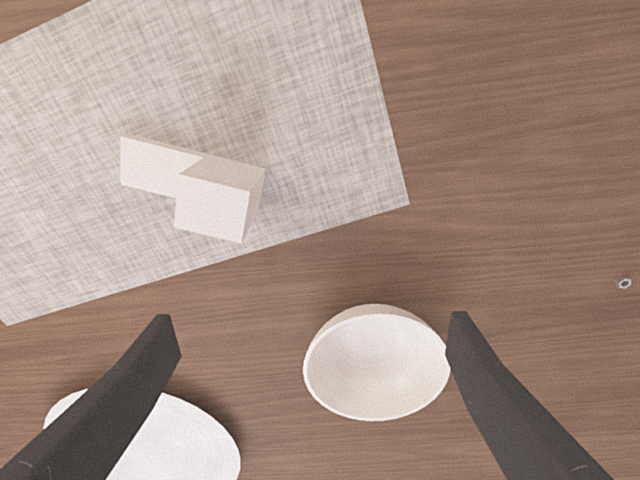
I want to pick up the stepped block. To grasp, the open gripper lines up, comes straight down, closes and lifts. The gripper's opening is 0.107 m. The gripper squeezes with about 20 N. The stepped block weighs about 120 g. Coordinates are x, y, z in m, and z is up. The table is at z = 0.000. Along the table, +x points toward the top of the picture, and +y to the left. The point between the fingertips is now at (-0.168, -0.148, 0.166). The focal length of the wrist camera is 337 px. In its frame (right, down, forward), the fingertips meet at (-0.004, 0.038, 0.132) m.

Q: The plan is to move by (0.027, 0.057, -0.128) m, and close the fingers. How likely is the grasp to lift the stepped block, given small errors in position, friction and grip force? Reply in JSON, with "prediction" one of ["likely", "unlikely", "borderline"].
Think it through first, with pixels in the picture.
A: Open fingertips: (163, 180) and (313, 176)
Their height above the table: 0.038 m
Way in: clear.
The fingers overlap it by 0.022 m from their tips.
Width at the pads: 0.049 m
Once gripped, the pads press on it about 10° from head-on.
Weight: about 120 g
Center of mass: (210, 189), 0.017 m horizontally from the middle of where it's gripped
The pads can hold that.
Answer: {"prediction": "likely"}

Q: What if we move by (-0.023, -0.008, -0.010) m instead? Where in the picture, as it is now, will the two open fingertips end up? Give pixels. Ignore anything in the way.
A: (211, 360) and (450, 359)

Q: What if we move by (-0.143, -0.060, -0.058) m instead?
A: (325, 433) and (472, 433)

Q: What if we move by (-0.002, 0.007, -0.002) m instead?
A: (163, 336) and (427, 333)

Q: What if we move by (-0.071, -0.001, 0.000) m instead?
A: (205, 448) and (425, 449)

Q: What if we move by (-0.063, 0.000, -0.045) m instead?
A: (226, 366) and (405, 365)

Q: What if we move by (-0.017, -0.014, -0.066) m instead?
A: (249, 282) and (431, 279)

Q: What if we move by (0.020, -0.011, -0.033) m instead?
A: (221, 254) and (457, 250)
